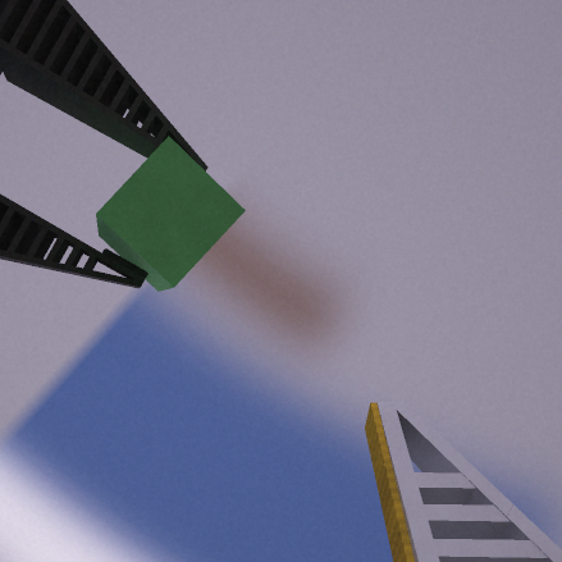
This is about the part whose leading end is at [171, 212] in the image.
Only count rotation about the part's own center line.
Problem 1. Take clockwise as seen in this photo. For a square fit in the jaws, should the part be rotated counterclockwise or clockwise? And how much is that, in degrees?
Counterclockwise, 14 degrees
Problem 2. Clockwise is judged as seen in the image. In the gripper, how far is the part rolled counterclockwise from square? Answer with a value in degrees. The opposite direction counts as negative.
-14
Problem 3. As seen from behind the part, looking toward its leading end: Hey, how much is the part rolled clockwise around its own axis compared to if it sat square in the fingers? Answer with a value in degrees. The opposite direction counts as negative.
-14
